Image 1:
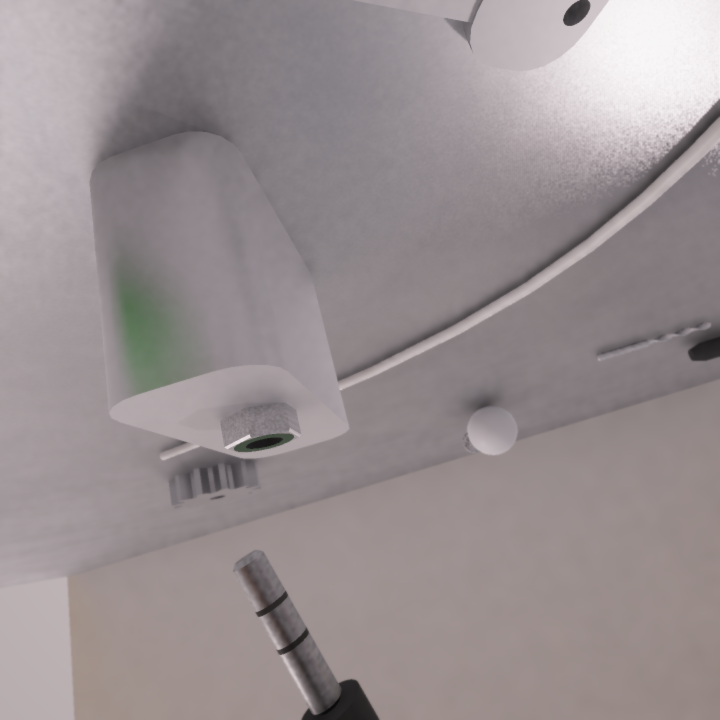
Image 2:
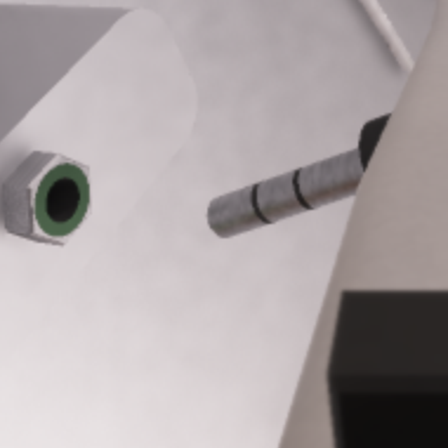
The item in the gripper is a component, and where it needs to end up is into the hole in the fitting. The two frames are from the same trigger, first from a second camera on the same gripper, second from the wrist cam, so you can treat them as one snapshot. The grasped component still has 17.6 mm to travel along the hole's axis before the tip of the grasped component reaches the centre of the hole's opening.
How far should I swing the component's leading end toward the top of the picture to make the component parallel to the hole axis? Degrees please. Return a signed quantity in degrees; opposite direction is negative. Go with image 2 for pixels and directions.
21.0
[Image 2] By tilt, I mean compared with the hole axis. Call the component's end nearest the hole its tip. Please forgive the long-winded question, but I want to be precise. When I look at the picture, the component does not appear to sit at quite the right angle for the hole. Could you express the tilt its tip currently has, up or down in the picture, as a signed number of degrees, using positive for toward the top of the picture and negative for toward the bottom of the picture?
-21.0°
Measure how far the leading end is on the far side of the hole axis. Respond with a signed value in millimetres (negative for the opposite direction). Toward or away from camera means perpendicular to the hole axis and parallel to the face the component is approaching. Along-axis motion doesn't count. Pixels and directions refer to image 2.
13.4
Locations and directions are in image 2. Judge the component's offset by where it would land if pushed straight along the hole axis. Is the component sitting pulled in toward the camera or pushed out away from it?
Pushed out away from the camera, 13.4 mm.
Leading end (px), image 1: [245, 556]
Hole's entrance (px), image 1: [264, 442]
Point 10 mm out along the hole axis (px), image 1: [275, 498]
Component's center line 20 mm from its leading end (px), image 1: [300, 654]
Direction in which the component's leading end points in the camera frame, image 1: [-0.52, -0.85, 0.10]
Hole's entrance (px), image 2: [62, 200]
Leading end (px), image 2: [216, 219]
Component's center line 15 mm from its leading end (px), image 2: [297, 191]
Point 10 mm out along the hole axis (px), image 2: [115, 206]
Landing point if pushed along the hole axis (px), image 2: [125, 208]
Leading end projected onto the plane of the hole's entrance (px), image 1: [230, 463]
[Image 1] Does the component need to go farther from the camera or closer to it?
Closer to the camera, by 11.6 mm.
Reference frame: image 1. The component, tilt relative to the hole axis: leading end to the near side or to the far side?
Near side
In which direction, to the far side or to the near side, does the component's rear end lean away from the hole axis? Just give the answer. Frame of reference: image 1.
Far side
